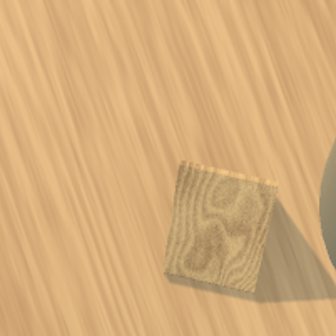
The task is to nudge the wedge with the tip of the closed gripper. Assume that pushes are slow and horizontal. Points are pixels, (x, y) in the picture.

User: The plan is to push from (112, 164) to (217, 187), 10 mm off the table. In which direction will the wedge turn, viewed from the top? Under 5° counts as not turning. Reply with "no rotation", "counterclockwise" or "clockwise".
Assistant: clockwise
